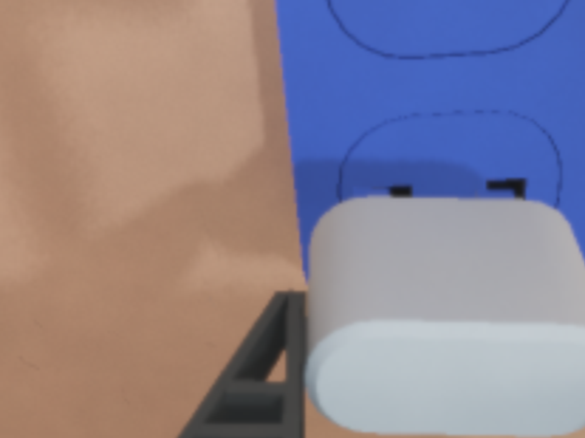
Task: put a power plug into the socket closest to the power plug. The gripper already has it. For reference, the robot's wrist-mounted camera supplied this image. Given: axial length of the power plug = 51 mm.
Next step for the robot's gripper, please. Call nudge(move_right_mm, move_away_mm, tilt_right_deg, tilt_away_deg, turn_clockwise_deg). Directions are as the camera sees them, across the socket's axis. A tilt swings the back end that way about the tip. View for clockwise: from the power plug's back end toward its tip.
nudge(3.3, 7.0, 0, 0, -5)
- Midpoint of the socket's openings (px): (448,194)
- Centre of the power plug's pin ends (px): (431,197)
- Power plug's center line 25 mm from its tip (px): (445,277)
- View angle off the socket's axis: 30 degrees
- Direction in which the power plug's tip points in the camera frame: [0.01, -0.58, 0.81]
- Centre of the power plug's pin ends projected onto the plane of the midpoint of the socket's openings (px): (425,167)
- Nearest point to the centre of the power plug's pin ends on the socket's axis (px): (456,225)
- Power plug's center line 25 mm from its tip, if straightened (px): (447,276)
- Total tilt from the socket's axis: 1 degree
